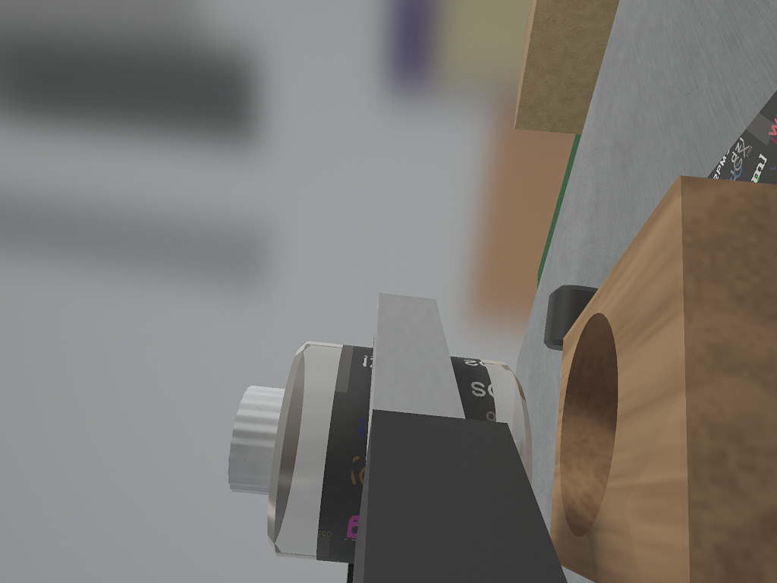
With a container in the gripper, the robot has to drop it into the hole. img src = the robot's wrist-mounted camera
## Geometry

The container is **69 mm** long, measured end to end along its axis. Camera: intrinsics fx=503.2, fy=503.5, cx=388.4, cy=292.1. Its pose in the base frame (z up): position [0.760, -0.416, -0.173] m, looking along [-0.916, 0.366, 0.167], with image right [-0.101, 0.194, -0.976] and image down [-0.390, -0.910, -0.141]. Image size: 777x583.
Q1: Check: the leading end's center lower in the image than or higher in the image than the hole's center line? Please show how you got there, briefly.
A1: Leading end at (500, 462), hole at (583, 419)
Gap along the axis ≈ 21.4 mm
Pushed straight in, it lands at (583, 478)
Its miss has a component of 58.7 px toward the bottom of the picture
Scale that way ≈ 3.82 px/mm
Offset = 58.7 / 3.82 = 15.4 mm
Answer: Lower
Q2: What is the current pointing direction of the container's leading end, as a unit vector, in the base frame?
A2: [-0.18, 0.11, -0.98]
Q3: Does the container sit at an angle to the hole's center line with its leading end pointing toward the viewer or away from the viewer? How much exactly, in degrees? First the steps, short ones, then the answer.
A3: If it were straight, the container would be seen about 85° from end-on
It's seen about 74° from end-on
Its tail end leans 85 - 74 = 11° toward the viewer, so its leading end points away from the viewer
Answer: Away, 11°
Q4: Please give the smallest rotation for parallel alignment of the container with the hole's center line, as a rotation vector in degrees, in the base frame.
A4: [-6, -10, 0]
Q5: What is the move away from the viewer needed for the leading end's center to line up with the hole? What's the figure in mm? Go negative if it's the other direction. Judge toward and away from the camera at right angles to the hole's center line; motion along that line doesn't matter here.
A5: 5.1
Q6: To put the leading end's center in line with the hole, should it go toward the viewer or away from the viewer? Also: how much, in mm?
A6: Away, 5.1 mm
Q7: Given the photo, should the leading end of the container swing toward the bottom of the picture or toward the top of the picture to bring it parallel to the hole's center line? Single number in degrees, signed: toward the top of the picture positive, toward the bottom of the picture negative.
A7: -4
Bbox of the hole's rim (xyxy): [560, 312, 618, 536]
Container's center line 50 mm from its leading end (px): (314, 444)
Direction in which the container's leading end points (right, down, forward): [0.99, 0.11, 0.04]
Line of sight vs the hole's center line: 77°
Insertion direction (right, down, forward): [0.98, 0.14, -0.17]
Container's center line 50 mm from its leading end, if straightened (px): (323, 428)
